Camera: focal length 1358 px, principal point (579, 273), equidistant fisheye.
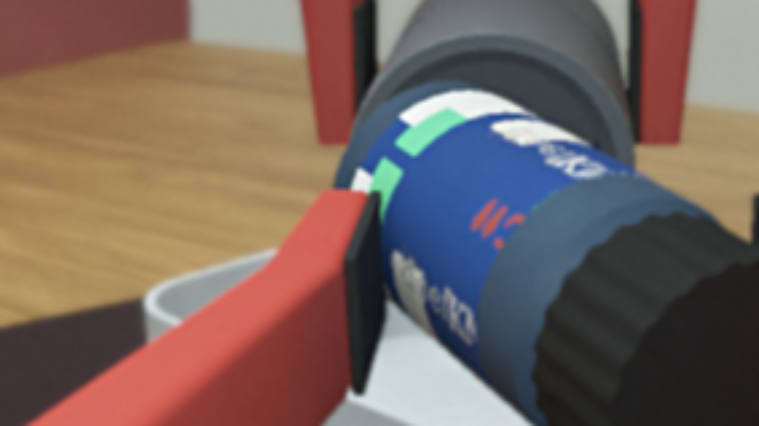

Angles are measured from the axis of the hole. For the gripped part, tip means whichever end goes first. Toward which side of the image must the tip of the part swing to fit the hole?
Right
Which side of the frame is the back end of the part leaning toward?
Right
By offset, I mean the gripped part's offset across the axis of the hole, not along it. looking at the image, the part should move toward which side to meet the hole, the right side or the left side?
the right side
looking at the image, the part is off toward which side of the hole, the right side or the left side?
the left side
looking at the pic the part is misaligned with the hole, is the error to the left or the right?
to the left
